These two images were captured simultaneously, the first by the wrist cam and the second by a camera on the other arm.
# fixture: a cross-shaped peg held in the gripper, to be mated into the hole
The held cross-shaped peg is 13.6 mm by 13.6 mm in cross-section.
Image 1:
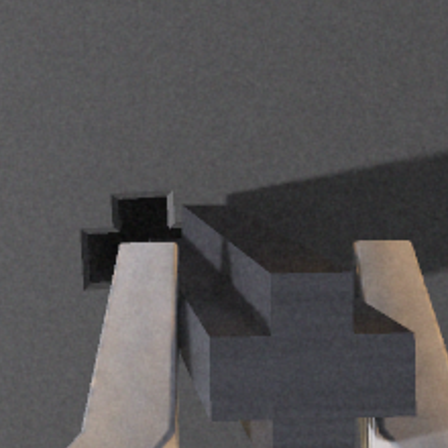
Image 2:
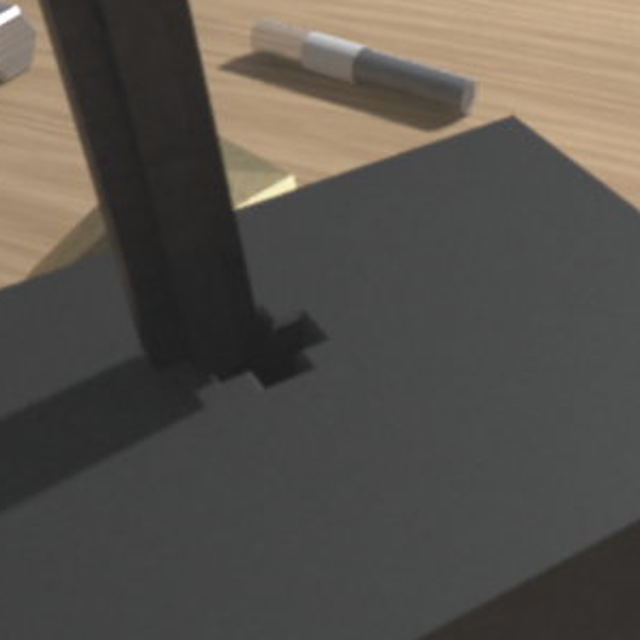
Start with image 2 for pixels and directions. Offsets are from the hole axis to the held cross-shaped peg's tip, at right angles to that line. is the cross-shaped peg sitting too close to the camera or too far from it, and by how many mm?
too close to the camera, 1.7 mm
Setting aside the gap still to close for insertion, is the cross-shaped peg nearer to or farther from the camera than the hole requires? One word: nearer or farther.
nearer
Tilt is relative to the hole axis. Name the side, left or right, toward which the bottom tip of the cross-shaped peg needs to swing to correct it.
left
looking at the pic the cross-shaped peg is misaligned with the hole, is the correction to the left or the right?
to the right
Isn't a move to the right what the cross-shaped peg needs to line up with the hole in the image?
Yes
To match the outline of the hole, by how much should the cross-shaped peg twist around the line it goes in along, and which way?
Anticlockwise, 3°.
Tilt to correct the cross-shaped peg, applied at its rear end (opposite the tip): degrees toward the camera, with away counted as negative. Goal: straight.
-2°
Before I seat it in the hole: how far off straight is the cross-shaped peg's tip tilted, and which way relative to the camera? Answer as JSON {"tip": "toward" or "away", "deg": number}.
{"tip": "away", "deg": 2}
